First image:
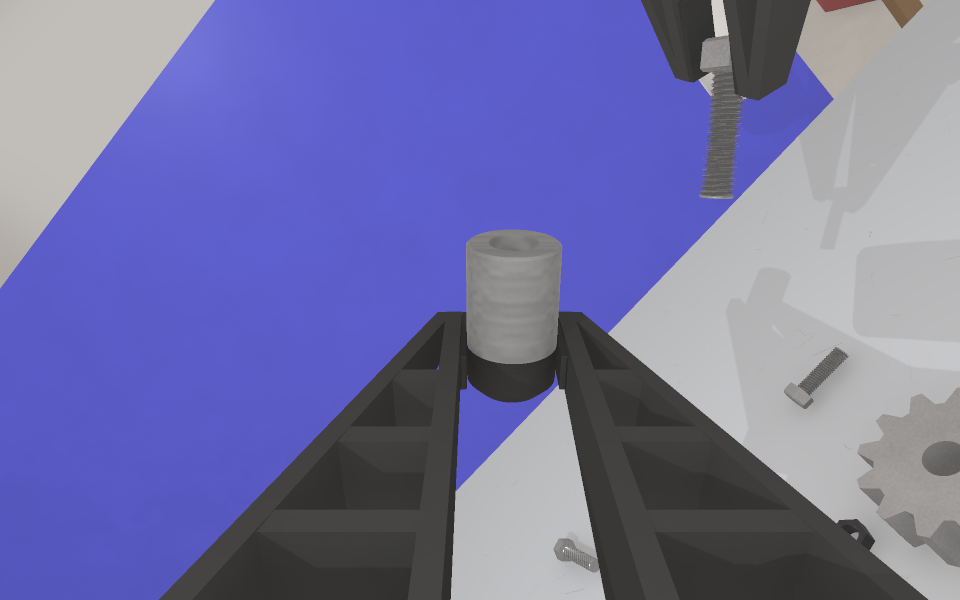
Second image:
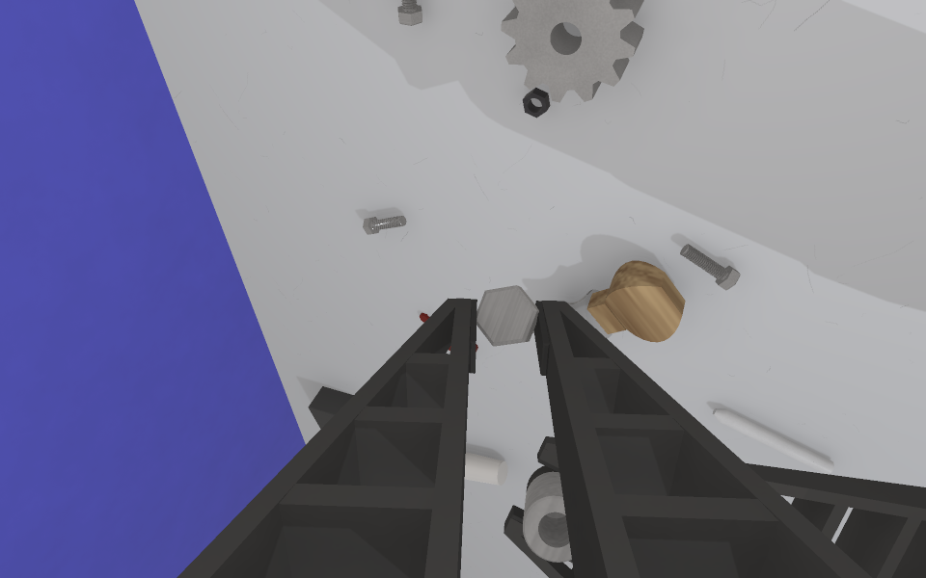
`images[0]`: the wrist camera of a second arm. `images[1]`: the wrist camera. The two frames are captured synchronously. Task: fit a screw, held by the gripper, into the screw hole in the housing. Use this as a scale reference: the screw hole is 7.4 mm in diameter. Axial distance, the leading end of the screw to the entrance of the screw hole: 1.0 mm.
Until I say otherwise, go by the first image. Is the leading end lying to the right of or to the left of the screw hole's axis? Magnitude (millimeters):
Right, 30.7 mm
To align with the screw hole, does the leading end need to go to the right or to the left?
Left
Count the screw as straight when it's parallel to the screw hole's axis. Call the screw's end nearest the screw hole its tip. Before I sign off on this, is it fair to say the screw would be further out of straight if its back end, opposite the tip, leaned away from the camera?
Yes
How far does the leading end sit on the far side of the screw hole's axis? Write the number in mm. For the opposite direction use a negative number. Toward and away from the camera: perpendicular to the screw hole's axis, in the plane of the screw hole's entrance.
31.7
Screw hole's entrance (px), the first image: (514, 242)
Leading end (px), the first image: (716, 197)
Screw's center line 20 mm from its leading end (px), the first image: (729, 79)
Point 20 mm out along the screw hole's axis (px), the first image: (517, 96)
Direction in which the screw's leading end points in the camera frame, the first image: [-0.01, 0.97, 0.26]
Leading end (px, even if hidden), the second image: (530, 319)
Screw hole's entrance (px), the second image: (556, 529)
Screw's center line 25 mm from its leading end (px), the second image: (505, 316)
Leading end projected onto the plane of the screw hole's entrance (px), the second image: (530, 319)
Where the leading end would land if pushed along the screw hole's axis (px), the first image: (715, 202)
